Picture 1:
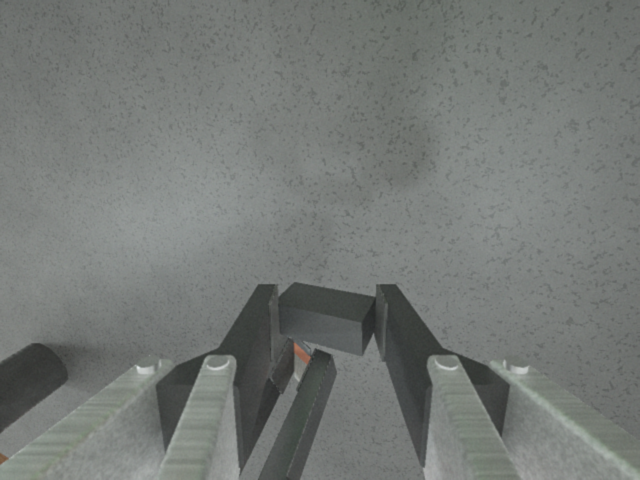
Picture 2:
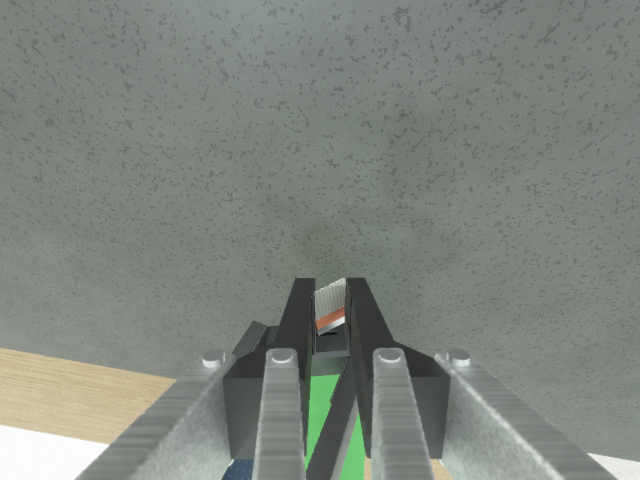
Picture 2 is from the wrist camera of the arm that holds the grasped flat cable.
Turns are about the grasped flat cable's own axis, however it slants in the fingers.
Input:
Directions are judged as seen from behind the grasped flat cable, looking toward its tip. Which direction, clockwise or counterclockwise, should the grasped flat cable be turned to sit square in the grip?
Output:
Clockwise
